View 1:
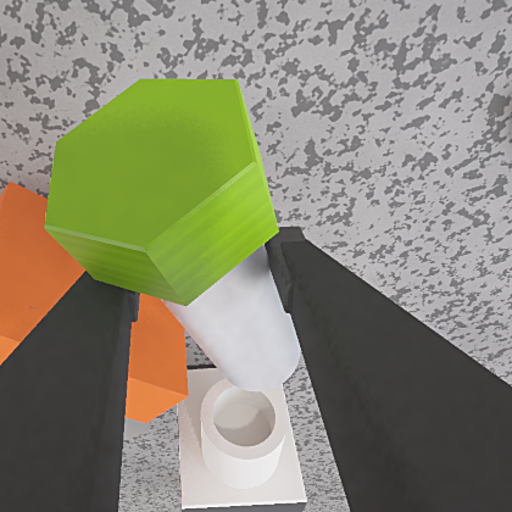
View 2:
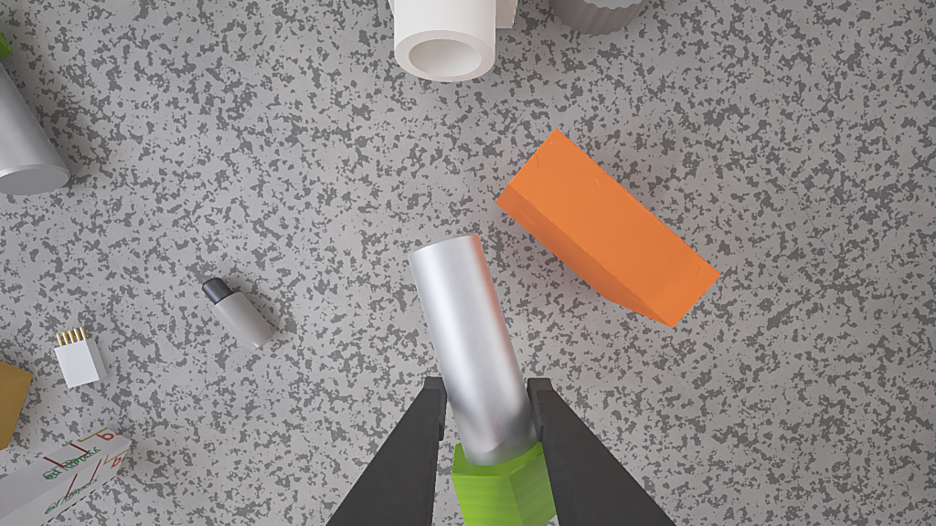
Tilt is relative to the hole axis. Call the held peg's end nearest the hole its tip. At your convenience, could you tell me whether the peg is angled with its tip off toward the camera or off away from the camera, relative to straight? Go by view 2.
Away

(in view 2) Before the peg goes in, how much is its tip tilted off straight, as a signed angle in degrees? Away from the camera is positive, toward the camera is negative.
+9°

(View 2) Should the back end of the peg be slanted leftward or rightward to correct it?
It should be slanted leftward.

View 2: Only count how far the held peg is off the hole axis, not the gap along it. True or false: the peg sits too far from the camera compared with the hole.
False

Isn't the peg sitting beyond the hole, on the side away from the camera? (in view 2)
No

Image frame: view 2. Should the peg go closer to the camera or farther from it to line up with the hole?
Farther
